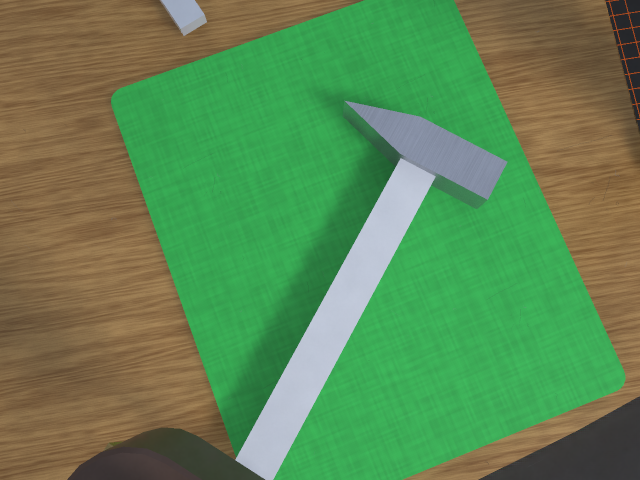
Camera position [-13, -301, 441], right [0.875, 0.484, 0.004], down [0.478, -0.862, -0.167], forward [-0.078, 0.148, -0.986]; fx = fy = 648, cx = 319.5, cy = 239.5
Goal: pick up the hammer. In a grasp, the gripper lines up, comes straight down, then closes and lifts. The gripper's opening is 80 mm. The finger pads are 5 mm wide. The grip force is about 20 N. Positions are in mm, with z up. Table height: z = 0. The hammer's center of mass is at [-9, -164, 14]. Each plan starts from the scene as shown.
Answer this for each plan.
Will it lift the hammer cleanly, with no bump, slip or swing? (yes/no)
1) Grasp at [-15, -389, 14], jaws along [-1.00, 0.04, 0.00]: no
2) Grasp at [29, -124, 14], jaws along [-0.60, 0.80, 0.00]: no
